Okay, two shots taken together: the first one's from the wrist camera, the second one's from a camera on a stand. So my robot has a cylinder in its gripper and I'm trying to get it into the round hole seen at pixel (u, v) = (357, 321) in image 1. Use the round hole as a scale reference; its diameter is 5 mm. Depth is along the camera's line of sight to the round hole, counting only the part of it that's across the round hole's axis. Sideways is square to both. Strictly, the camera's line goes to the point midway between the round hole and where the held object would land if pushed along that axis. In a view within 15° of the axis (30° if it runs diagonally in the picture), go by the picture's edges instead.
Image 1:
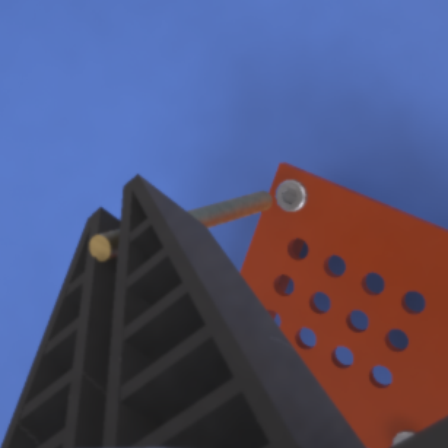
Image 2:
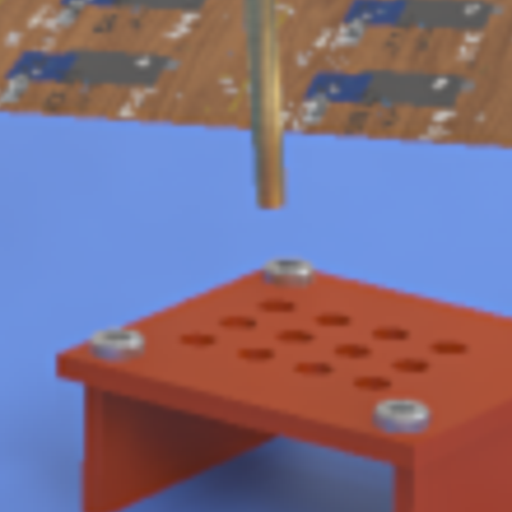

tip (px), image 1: x=263, y=200
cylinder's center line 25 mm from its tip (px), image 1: x=200, y=218
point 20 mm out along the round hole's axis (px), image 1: x=326, y=342
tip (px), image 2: x=271, y=204
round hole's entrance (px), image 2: x=352, y=351
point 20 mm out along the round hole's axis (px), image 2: x=358, y=202
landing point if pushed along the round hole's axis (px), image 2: x=269, y=278
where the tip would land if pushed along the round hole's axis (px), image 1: x=282, y=196
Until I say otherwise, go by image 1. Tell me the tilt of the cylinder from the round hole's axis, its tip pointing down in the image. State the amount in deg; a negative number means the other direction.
-1
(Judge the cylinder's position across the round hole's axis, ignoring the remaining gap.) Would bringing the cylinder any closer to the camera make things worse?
No
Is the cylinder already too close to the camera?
No
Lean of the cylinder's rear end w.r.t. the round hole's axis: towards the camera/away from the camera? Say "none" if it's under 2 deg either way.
away
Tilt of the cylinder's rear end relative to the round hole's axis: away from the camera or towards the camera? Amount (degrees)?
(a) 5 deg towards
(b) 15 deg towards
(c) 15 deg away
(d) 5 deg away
d
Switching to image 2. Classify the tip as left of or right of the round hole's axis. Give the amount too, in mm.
11.3 mm left
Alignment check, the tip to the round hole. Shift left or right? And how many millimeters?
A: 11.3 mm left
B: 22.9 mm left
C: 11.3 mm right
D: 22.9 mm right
C
